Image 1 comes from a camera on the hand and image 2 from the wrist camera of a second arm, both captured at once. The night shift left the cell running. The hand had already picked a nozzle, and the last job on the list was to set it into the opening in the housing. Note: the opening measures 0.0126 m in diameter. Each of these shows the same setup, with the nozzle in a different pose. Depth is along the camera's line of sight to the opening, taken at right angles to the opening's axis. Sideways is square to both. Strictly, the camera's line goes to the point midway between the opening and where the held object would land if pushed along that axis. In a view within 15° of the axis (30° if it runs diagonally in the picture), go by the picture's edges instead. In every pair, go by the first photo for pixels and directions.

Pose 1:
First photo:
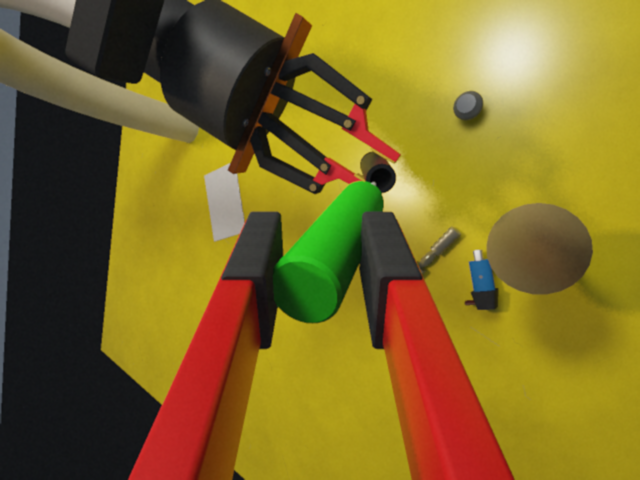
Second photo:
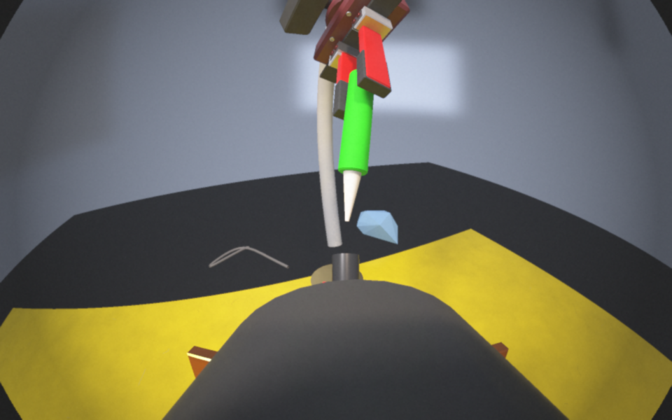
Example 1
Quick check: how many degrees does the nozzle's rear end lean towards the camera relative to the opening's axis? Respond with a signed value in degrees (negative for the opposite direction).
+10

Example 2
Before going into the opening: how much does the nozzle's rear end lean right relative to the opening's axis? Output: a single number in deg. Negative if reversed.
-14

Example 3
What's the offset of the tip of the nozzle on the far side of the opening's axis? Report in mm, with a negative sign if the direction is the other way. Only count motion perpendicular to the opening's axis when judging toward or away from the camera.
-6.0

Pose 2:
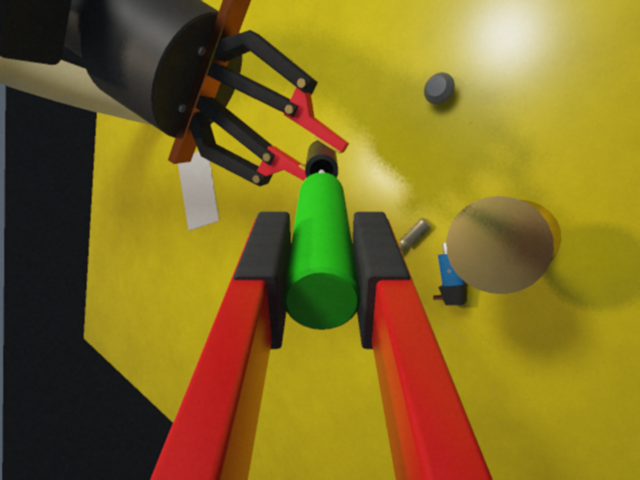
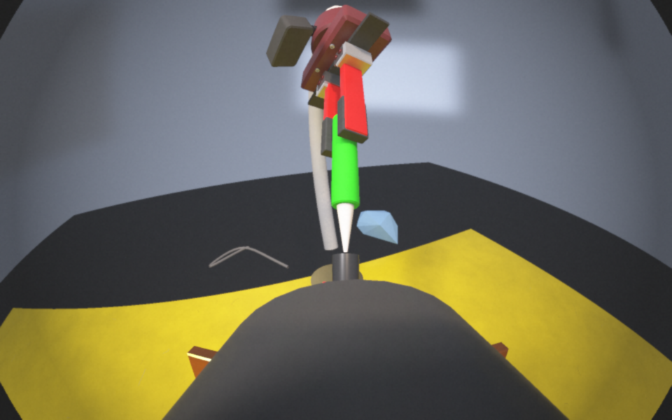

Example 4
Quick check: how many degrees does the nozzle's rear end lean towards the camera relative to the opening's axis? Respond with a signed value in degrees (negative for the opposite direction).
0

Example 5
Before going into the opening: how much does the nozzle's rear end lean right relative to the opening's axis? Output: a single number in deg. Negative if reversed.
0

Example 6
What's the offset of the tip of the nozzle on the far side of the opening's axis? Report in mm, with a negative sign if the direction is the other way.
0.0

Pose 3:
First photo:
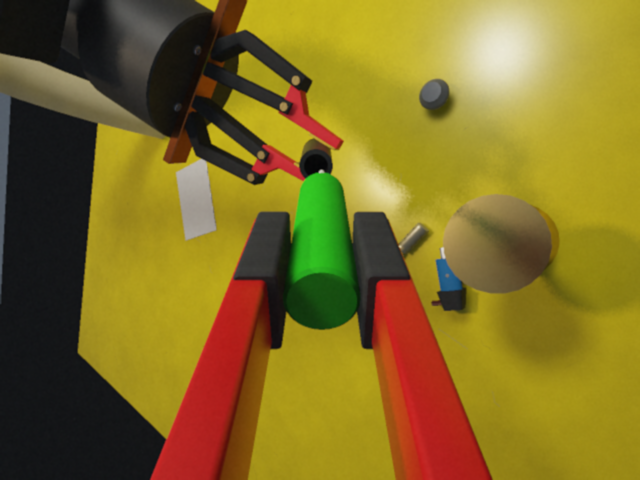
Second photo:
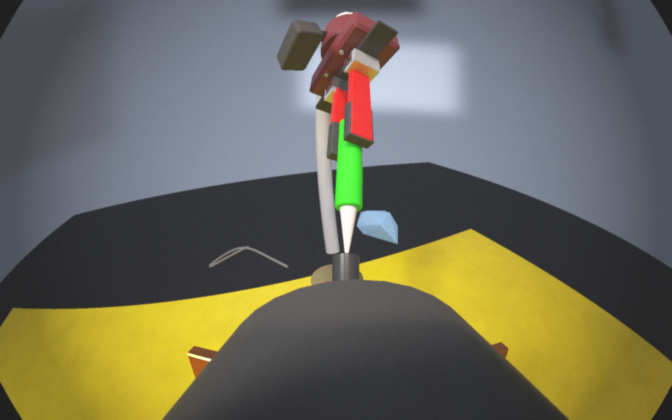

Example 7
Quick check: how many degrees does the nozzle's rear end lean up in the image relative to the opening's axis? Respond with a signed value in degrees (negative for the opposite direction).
-3

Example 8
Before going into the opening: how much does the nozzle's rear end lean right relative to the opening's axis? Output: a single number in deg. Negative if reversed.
0

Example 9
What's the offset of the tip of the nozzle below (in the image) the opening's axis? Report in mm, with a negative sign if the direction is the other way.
+2.6

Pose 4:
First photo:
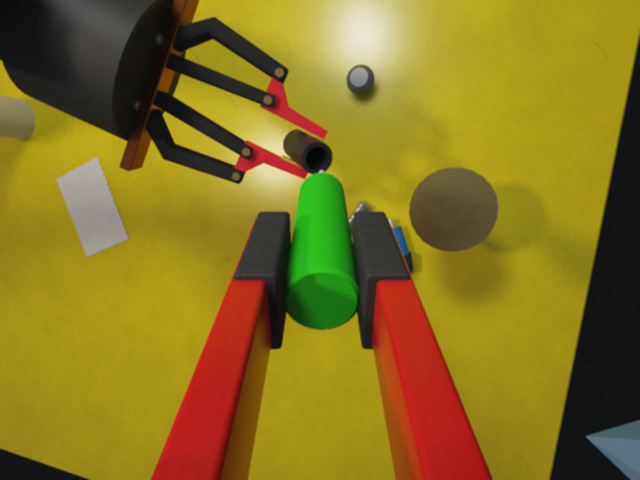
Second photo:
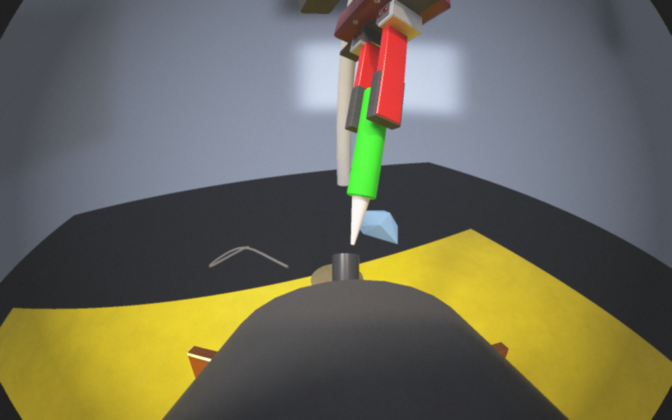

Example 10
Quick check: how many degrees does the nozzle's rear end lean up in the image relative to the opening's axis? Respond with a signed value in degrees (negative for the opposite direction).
0

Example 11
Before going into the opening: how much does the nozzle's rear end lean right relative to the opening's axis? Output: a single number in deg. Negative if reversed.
-21

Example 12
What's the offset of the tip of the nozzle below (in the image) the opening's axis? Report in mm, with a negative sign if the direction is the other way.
+5.1
